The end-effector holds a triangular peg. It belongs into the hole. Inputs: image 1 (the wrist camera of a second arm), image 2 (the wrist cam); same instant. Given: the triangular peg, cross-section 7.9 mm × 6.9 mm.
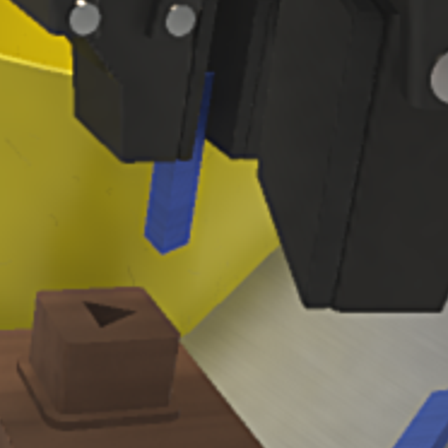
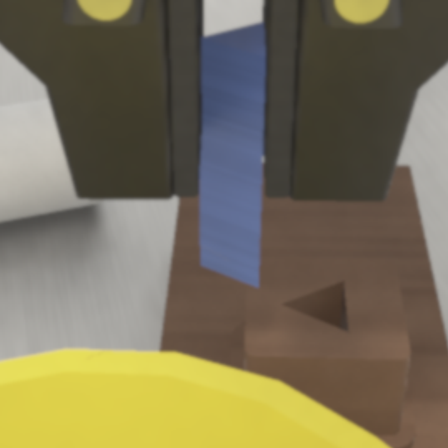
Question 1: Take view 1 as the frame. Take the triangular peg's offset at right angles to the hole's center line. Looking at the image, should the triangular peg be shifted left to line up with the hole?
Yes
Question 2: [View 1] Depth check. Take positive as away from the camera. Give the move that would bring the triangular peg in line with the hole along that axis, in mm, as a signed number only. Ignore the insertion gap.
-8.9
